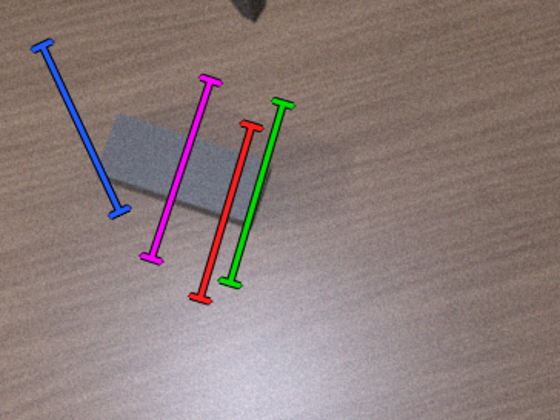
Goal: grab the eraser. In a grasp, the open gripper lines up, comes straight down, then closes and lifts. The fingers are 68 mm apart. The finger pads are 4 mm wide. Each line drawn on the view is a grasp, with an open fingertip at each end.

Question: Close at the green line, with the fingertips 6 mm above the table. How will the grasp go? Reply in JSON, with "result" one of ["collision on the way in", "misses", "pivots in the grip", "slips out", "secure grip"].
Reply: {"result": "secure grip"}
